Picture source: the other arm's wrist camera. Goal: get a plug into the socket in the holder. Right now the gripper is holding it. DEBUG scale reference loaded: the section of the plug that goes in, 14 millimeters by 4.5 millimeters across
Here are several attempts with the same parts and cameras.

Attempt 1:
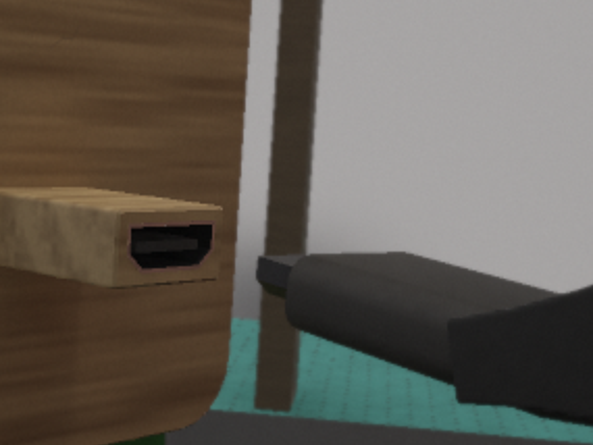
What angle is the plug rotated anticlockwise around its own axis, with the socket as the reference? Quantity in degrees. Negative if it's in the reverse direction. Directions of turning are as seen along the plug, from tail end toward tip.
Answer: 0
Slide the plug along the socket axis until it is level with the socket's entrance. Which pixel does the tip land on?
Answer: x=188, y=253

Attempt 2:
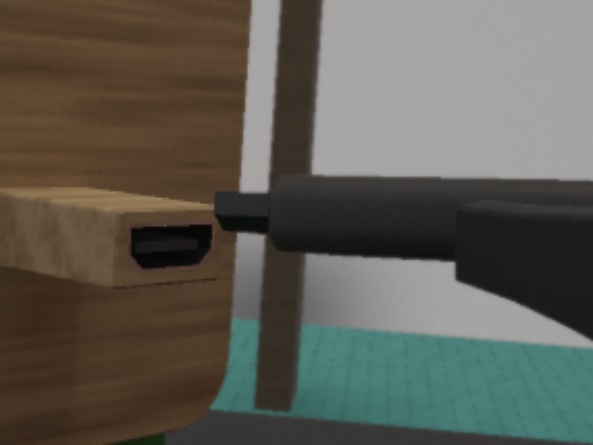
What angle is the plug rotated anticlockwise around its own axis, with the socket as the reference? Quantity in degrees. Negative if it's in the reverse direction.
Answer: -6
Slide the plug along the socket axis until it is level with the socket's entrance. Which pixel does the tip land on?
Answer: x=171, y=203

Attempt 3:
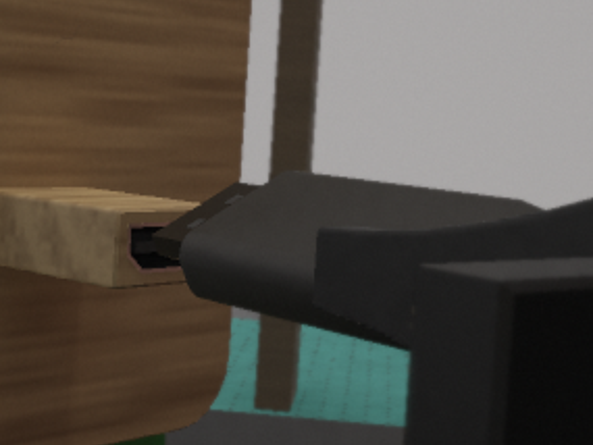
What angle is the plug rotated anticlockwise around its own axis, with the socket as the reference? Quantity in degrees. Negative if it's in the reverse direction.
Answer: 27
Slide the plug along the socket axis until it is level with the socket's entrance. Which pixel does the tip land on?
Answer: x=162, y=218

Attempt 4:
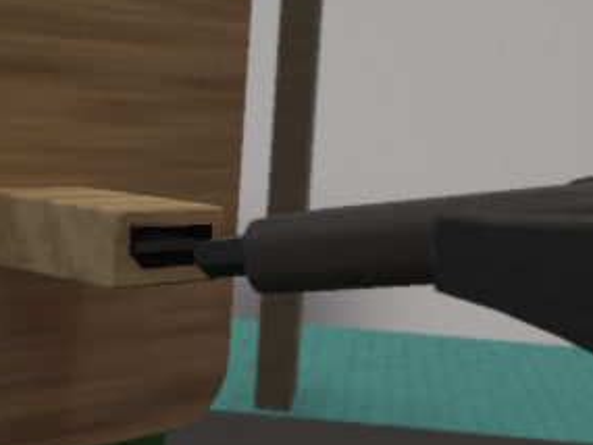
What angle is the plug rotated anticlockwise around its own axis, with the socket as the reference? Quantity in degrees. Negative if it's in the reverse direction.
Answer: 4
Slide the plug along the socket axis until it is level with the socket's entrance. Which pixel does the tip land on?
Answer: x=172, y=245

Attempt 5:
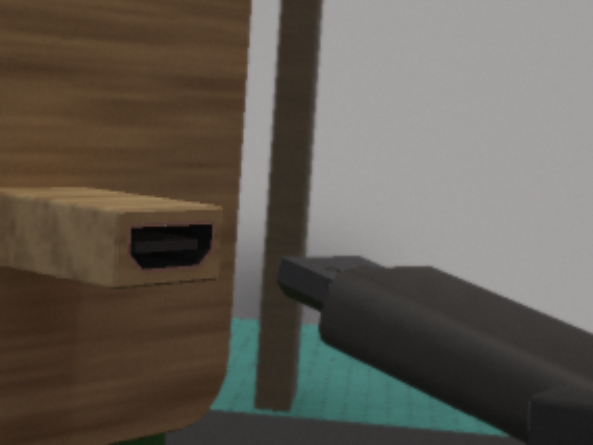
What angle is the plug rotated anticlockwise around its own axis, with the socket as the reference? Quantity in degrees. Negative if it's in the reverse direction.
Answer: -2
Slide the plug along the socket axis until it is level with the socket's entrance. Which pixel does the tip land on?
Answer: x=161, y=247

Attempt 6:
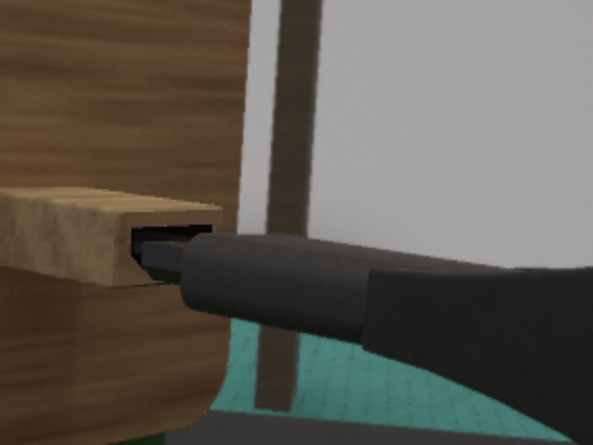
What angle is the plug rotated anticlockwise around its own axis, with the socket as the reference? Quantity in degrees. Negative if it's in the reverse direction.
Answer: -3
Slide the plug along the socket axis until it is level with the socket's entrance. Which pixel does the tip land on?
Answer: x=130, y=251
